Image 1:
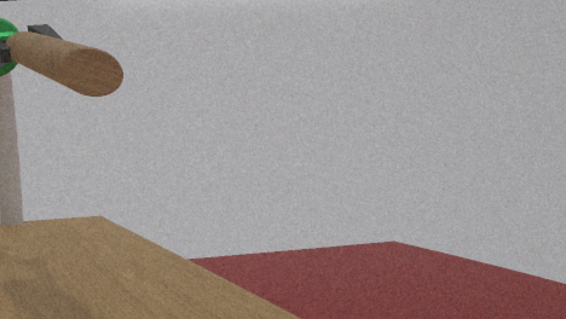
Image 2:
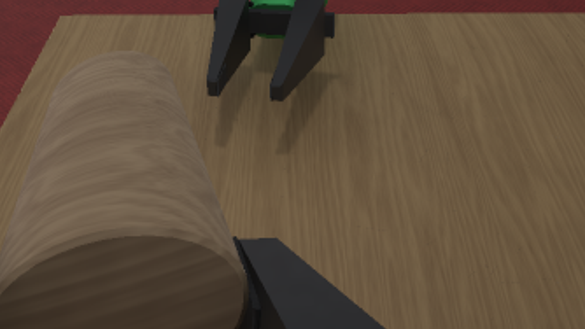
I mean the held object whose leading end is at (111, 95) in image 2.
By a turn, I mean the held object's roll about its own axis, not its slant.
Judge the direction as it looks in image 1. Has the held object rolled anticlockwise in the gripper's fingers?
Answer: No
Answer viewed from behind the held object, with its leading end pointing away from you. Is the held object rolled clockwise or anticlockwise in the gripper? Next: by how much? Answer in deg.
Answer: 19 degrees anticlockwise
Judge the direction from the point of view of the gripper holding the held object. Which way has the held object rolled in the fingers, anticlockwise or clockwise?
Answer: Anticlockwise
